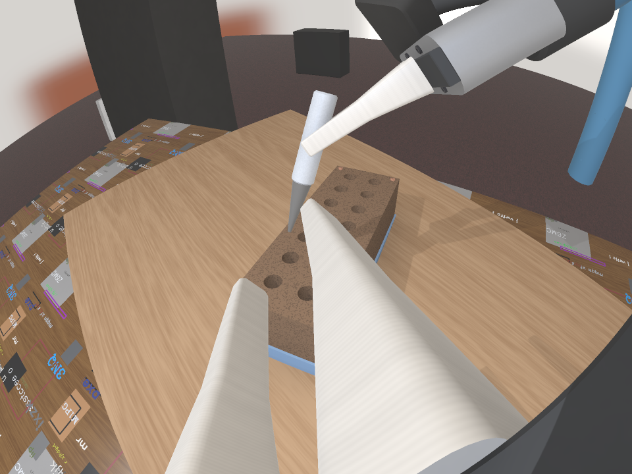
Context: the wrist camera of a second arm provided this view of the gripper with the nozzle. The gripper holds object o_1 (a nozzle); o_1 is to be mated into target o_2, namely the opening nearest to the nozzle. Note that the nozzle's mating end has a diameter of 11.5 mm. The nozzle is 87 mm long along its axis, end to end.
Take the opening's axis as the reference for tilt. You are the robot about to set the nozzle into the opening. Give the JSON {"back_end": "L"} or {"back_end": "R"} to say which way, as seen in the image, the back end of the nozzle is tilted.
{"back_end": "R"}

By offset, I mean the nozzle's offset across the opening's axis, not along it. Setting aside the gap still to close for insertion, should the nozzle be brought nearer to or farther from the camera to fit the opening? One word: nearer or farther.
farther

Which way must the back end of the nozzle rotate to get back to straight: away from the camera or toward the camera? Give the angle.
Toward the camera, 12°

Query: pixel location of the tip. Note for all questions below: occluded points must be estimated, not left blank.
[289, 231]

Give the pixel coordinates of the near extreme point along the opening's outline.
[291, 263]

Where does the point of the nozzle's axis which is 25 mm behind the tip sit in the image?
[298, 194]

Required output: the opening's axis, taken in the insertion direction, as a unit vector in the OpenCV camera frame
[0.02, 0.77, 0.64]

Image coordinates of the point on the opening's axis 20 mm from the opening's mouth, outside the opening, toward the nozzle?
[288, 234]

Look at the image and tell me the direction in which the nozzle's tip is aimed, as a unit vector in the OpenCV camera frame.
[-0.26, 0.87, 0.43]

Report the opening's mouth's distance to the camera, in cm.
22.5 cm

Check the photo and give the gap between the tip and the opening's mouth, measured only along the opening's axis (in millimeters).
24

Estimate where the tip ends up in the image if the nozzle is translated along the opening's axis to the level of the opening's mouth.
[291, 259]

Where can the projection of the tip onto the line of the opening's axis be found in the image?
[287, 229]

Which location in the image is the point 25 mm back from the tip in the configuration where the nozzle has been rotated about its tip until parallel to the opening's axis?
[286, 197]
